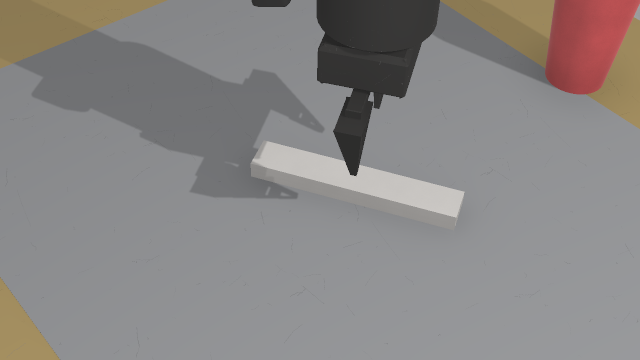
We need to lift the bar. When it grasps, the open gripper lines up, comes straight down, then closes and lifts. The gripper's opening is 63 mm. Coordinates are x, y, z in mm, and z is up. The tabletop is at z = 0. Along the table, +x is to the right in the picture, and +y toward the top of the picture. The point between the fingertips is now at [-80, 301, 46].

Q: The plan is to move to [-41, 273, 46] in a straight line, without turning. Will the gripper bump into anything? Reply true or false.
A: false
